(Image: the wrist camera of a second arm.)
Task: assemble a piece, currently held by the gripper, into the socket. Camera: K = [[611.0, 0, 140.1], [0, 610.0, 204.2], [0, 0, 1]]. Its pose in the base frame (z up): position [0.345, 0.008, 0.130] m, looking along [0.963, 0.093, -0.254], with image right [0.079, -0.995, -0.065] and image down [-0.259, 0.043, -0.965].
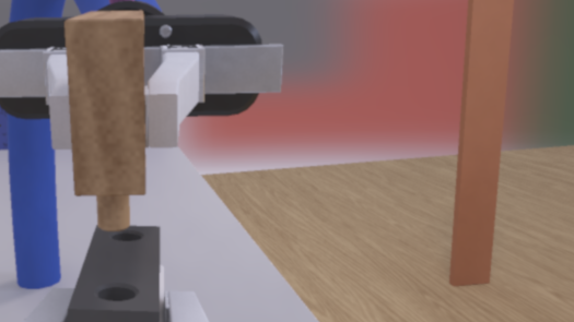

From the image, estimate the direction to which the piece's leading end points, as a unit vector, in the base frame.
[0.07, 0.05, -1.00]
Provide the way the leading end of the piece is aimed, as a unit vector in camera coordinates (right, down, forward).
[0.02, 0.94, 0.33]
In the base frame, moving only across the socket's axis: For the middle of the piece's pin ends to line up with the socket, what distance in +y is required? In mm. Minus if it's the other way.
-2.8
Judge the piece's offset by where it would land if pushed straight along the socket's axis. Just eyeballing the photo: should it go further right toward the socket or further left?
It should go further right.
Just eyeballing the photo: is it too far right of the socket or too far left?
It's too far left.
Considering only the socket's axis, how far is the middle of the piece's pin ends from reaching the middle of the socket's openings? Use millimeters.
12.9 mm
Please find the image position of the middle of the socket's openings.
(122, 260)
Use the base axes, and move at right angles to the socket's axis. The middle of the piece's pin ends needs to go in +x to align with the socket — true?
no
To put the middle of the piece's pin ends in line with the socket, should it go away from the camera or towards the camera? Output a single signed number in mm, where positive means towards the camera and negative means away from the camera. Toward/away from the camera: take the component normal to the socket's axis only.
12.5
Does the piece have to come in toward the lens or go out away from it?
in
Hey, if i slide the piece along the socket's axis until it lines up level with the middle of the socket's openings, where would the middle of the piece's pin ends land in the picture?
(117, 244)
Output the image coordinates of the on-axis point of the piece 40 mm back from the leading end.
(112, 49)
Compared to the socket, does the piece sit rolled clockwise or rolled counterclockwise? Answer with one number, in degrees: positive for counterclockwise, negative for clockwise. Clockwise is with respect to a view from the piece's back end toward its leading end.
2
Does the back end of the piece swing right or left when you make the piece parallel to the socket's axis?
right
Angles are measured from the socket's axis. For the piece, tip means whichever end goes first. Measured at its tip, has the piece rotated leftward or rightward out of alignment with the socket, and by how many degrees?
Rightward, 2°
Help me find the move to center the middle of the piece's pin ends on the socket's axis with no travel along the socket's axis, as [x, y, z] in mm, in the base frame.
[-12.2, -2.8, -0.3]
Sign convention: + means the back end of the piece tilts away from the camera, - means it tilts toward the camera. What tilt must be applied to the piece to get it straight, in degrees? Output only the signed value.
+4
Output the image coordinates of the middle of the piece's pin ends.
(117, 199)
